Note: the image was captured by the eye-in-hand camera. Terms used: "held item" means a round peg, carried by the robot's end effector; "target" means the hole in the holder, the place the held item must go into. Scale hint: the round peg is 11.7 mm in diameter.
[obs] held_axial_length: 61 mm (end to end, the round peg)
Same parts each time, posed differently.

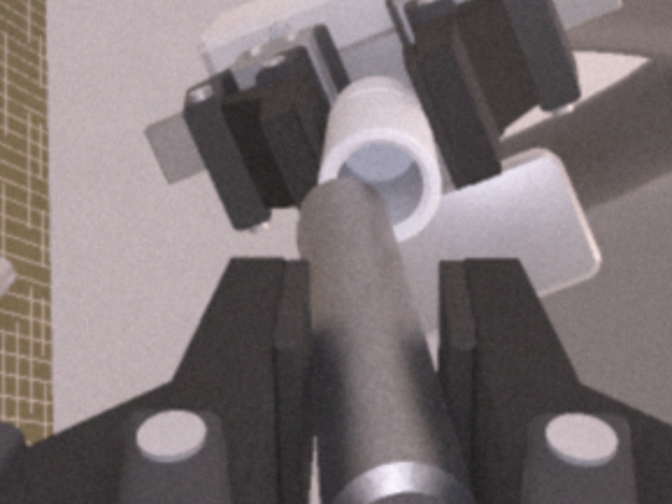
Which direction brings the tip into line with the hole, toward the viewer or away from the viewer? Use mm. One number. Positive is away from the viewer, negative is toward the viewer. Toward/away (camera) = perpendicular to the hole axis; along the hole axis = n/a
-3

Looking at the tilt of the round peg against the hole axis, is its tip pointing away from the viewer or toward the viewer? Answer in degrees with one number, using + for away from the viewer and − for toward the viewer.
-2
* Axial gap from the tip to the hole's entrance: 4 mm

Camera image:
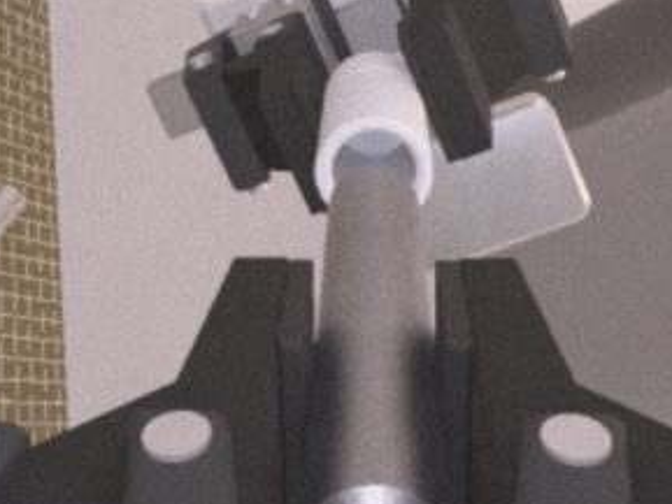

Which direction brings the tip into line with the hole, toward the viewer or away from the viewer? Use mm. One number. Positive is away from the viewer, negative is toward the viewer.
0

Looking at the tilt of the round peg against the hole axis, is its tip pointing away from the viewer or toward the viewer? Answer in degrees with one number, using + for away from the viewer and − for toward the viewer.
0
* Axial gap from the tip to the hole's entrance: 9 mm

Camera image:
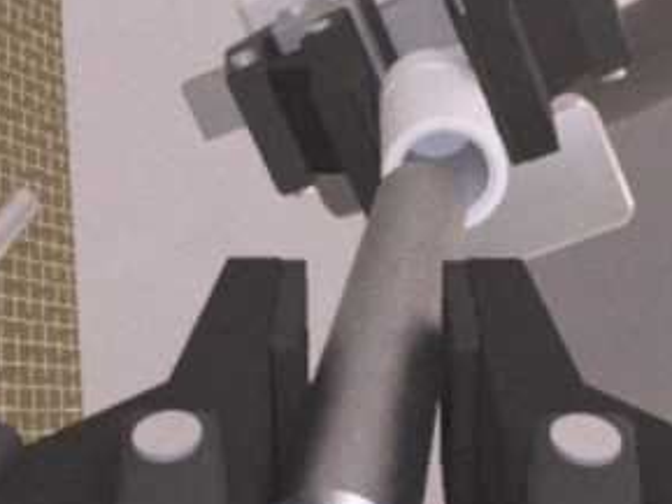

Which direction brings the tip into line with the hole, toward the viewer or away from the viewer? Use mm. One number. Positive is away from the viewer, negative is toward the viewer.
-1

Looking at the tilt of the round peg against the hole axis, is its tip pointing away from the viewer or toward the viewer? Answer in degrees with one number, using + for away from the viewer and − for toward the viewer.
0
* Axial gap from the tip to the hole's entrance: 2 mm

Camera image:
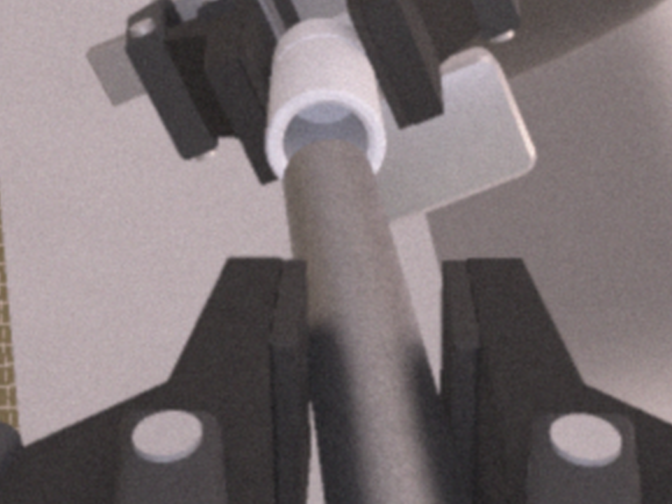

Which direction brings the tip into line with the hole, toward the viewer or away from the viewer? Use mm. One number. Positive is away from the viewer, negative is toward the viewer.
0

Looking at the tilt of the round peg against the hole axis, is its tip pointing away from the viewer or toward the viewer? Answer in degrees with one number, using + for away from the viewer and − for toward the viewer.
-5
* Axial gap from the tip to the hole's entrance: 8 mm

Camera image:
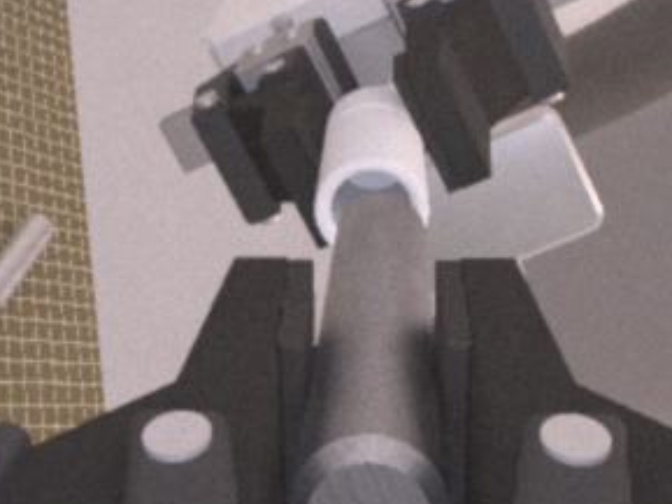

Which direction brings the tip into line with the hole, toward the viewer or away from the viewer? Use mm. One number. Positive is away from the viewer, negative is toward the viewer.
3

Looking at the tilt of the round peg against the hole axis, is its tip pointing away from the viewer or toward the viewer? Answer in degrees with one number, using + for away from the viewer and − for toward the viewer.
7
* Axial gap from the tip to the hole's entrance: 12 mm
